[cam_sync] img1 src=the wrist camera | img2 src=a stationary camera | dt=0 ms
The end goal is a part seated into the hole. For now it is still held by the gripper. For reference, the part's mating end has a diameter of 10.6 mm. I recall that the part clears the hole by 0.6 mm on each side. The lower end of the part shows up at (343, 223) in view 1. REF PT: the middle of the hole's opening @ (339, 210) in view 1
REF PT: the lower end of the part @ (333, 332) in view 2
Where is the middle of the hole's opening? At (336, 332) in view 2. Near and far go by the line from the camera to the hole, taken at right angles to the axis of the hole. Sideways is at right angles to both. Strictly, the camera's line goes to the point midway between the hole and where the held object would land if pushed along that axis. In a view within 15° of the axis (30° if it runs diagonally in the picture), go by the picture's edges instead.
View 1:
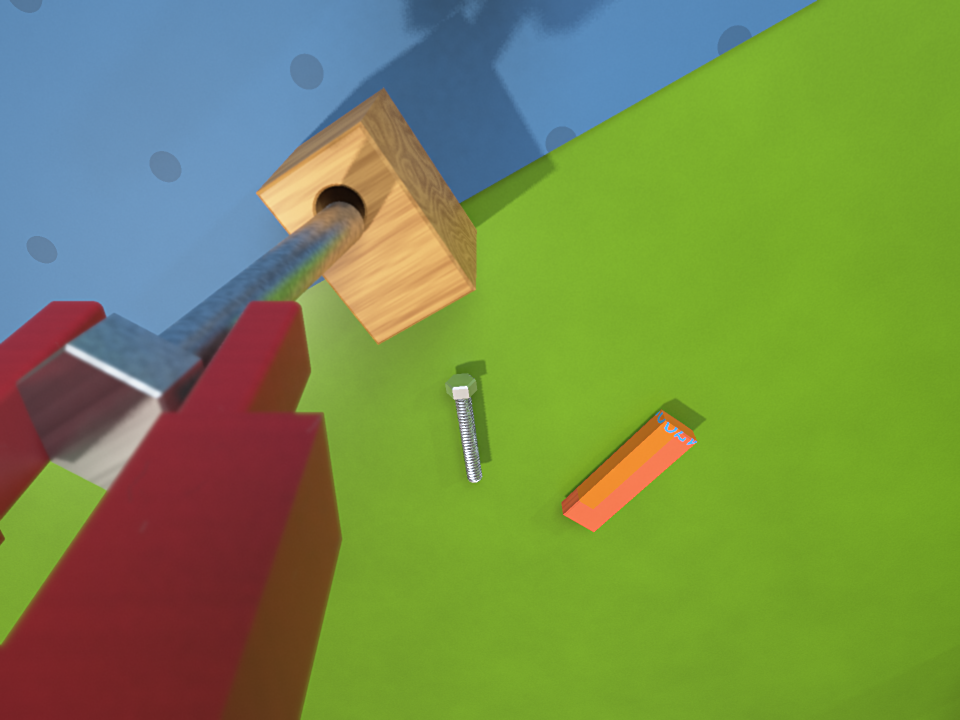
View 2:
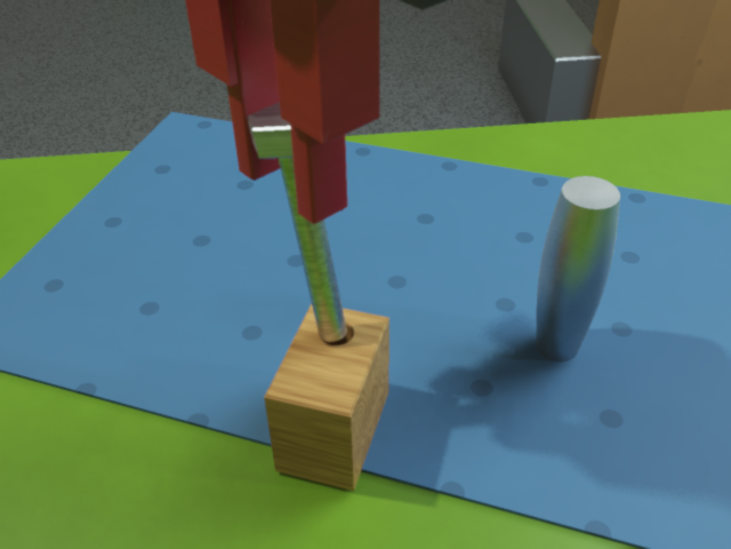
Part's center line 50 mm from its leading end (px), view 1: (233, 317)
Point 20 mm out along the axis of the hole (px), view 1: (323, 241)
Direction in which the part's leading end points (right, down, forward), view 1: [0.22, -0.50, 0.84]
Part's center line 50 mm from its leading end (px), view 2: (306, 211)
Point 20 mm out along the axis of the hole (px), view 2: (334, 292)
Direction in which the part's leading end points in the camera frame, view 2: [0.15, 0.84, 0.52]
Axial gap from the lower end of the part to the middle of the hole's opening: 2.2 mm
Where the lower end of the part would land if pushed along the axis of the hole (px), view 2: (333, 337)
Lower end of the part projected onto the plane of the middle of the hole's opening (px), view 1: (344, 220)
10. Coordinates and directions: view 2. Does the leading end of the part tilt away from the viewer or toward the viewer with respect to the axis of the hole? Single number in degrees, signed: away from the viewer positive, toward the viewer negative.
-10
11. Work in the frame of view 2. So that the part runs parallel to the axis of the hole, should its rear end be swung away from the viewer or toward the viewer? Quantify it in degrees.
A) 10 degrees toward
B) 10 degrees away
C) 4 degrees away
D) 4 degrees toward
A
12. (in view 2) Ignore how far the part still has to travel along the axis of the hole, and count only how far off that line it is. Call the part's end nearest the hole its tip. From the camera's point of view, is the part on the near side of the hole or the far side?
The near side.
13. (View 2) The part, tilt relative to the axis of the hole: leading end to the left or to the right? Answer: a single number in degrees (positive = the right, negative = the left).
7
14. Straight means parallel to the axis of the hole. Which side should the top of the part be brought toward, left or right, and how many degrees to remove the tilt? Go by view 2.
Right, 7°
